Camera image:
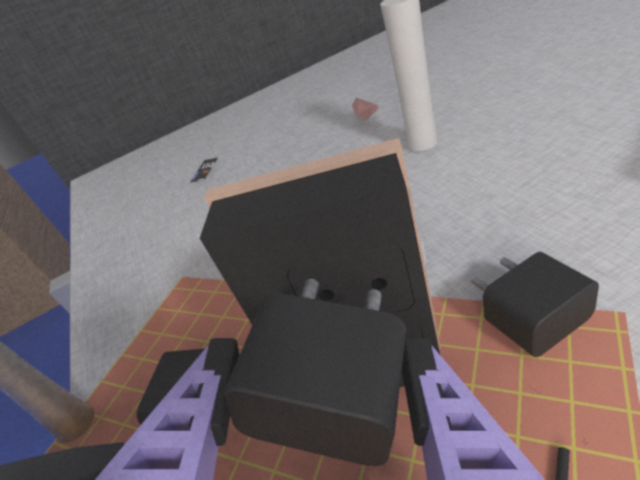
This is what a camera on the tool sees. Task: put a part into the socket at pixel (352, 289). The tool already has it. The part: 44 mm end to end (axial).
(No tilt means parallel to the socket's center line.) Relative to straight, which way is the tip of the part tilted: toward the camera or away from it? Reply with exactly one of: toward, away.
toward
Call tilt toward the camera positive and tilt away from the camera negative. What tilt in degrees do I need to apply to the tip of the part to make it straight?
-3°
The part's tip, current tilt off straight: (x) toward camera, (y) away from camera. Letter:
x
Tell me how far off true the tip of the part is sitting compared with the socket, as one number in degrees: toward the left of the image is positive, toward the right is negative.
-14°
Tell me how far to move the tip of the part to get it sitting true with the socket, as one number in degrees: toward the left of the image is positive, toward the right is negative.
14°
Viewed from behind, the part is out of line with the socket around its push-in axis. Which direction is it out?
Clockwise
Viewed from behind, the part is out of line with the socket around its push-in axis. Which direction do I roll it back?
Counterclockwise
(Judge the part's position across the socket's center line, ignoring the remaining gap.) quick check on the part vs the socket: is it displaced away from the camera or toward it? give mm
toward the camera, 15.7 mm
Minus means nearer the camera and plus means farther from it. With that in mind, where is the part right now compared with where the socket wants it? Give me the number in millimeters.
-15.7 mm
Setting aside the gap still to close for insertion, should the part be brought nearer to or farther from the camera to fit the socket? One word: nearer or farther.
farther
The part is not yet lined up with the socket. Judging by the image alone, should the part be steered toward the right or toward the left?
Toward the right
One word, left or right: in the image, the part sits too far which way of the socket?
left
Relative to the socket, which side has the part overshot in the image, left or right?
Left
